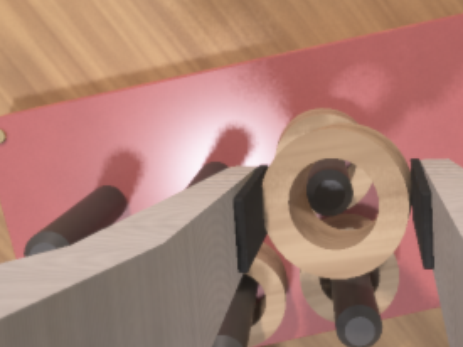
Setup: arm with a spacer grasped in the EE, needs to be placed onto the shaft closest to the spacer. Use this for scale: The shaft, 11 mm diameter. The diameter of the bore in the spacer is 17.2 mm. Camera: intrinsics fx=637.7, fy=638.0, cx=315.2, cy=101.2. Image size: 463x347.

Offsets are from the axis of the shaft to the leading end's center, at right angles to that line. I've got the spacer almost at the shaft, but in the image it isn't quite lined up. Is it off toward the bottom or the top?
top

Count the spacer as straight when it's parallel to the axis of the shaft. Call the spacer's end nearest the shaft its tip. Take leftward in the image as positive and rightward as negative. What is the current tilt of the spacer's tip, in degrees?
-13°

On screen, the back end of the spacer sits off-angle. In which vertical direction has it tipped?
Up

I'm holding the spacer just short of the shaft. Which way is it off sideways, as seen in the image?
Right.

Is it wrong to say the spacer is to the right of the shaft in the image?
No
